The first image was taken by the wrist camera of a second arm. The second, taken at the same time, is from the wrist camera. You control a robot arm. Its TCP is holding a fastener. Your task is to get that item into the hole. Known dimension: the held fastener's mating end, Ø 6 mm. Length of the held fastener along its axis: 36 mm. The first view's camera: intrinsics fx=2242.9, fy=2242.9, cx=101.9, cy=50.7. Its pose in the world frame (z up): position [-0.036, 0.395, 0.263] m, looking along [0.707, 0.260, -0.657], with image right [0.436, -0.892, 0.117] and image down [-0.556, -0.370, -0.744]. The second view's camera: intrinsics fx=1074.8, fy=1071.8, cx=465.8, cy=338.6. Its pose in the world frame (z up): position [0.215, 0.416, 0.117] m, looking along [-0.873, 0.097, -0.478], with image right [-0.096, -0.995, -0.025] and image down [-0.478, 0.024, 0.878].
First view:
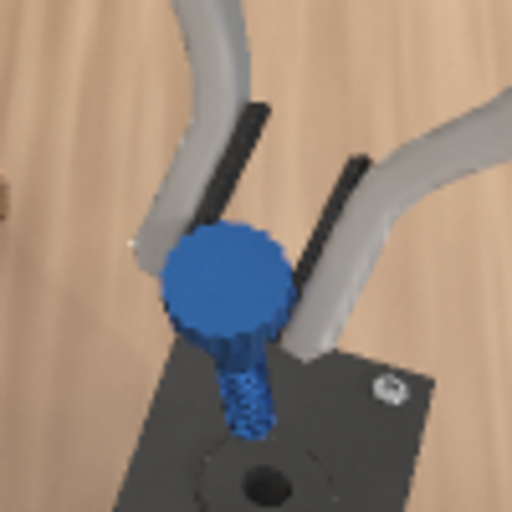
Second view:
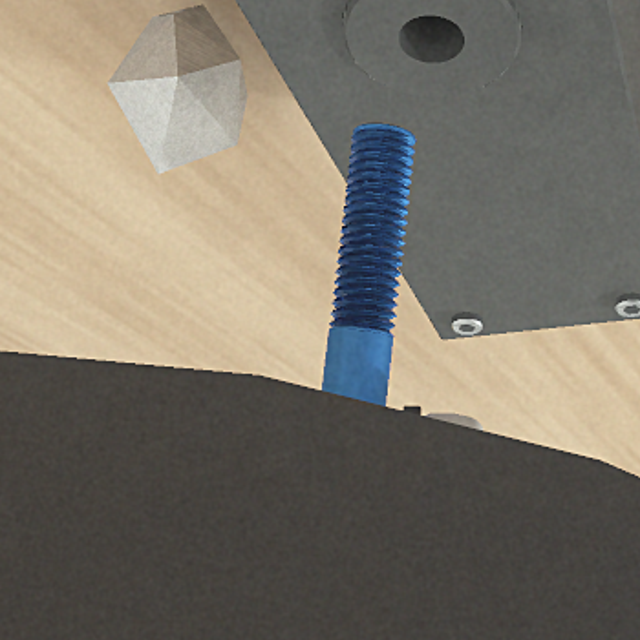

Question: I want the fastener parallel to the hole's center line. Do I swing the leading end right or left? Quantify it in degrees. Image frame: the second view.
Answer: left, 2.5°
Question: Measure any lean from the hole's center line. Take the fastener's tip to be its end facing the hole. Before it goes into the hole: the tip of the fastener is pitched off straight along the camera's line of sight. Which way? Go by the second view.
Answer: Toward the lens
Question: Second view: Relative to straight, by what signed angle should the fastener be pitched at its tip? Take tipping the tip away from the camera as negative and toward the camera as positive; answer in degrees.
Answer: -20.0°
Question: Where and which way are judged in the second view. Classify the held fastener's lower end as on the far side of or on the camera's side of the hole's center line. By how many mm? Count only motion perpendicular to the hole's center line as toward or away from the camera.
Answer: far side, 1 mm
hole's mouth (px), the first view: [266, 486]
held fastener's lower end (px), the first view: [250, 418]
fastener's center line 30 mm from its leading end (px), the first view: [230, 303]
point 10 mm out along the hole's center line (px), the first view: [280, 435]
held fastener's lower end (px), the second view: [384, 133]
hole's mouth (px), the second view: [431, 39]
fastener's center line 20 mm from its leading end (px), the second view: [359, 347]
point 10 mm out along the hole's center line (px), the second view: [427, 121]
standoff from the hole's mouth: 11 mm
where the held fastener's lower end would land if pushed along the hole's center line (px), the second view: [391, 44]
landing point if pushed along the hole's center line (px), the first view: [236, 475]
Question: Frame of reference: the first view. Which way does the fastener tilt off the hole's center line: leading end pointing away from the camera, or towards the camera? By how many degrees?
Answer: away, 17.7°
